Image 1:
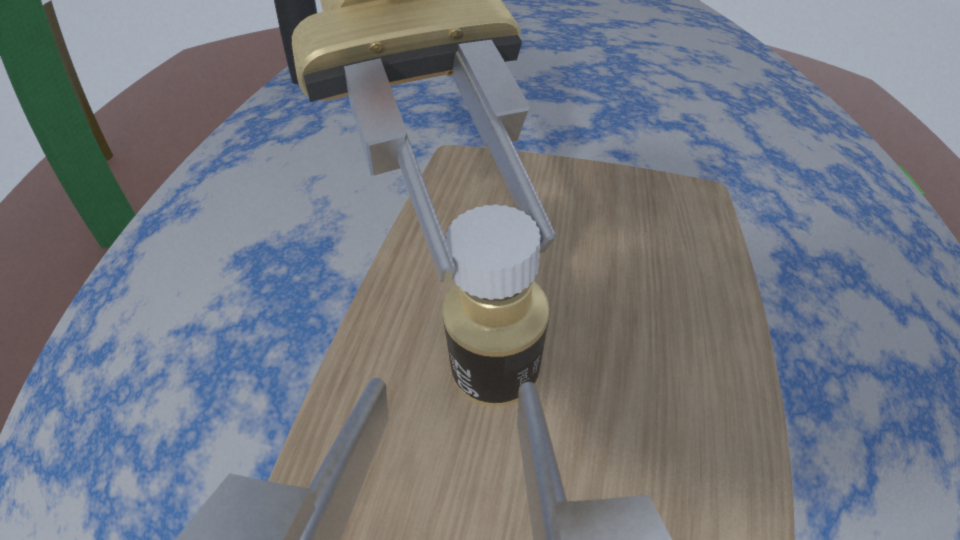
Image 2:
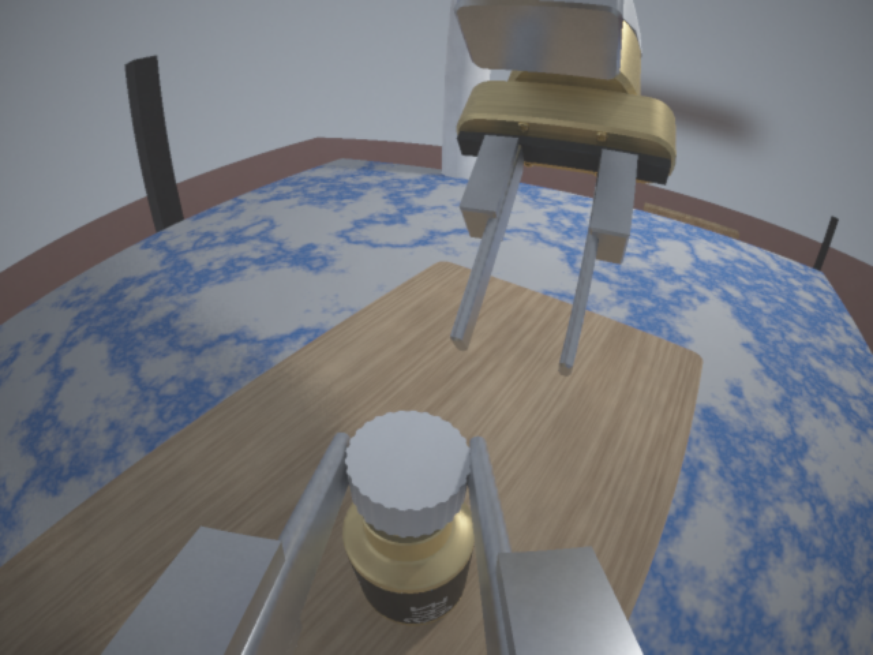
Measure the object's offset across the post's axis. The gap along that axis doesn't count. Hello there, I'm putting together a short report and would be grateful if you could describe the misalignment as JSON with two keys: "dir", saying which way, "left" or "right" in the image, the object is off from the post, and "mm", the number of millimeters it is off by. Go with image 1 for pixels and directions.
{"dir": "left", "mm": 0.6}
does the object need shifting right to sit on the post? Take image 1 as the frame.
yes
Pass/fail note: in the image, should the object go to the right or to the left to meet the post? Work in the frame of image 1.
To the right
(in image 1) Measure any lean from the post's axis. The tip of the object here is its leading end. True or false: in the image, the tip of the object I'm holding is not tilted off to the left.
True
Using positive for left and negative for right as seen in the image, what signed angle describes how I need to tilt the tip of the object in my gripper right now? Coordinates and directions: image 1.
2°
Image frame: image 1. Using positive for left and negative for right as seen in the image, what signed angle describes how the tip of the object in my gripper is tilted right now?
-2°
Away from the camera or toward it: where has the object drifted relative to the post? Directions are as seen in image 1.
Toward it
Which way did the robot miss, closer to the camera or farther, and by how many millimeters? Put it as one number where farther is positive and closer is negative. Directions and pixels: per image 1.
-0.8 mm
